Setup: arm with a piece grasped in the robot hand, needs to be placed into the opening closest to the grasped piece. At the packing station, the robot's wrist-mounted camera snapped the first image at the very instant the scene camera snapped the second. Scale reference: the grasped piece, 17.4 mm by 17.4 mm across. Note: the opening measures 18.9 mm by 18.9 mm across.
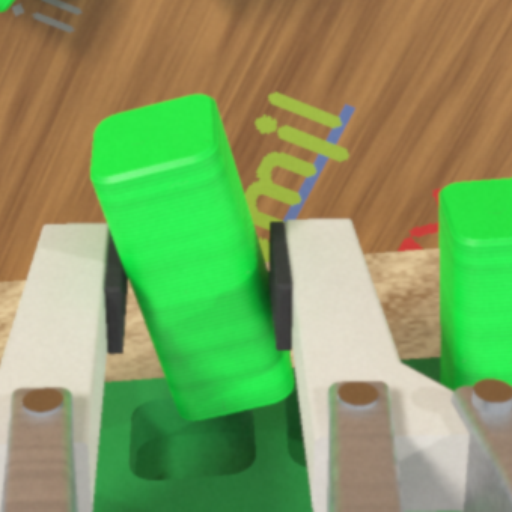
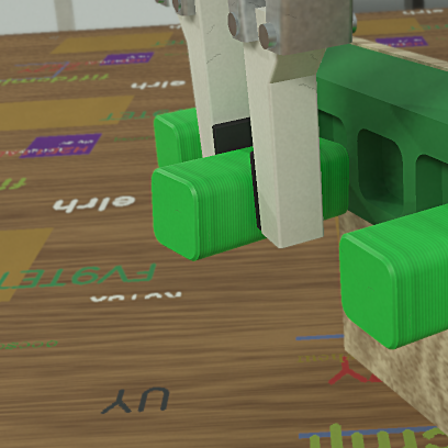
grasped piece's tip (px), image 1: [235, 374]
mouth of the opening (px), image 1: [192, 435]
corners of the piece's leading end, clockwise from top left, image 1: [181, 351], [283, 327], [292, 399], [183, 424]
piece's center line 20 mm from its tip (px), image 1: [198, 268]
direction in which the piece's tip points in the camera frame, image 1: [0.26, 0.85, 0.46]
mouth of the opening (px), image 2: [379, 172]
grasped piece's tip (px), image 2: [325, 173]
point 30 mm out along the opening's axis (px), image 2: [267, 201]
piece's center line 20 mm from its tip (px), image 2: [259, 191]
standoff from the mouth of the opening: 10.6 mm
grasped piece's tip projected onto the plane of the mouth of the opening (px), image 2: [362, 164]
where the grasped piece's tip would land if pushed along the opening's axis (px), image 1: [239, 431]

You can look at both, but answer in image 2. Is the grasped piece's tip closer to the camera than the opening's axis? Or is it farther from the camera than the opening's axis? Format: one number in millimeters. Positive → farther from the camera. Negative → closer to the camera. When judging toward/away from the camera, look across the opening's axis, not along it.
6.6

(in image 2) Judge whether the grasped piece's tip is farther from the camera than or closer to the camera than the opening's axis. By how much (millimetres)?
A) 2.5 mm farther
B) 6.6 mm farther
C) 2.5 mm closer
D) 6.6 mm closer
B

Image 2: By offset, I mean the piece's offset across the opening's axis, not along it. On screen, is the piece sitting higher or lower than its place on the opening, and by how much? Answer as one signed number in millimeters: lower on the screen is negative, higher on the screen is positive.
+2.9 mm

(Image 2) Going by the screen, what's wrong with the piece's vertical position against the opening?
It's high

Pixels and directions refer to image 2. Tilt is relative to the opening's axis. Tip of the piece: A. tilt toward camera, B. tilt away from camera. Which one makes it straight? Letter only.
A
